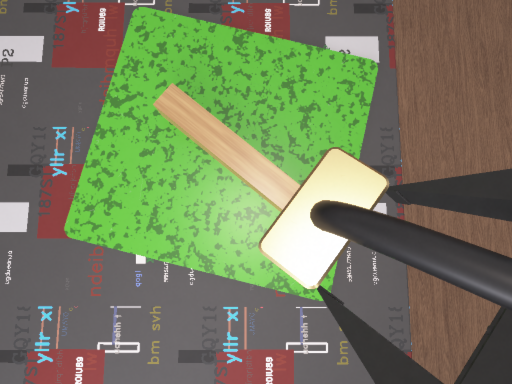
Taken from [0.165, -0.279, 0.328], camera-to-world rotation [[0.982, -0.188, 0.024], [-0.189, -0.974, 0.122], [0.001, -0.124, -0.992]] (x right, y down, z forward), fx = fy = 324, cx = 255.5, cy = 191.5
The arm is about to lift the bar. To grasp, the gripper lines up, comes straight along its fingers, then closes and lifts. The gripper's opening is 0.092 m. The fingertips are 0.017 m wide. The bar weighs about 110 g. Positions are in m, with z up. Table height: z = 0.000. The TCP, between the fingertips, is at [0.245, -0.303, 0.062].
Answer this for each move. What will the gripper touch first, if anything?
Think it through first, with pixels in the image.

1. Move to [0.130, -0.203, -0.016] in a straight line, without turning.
Path of the gripper's tip: [358, 242] to [210, 168]
Height above the table: 0.062 m to -0.016 m
After 0.130 m, a finger hits the table at [272, 151].
Answer: The table
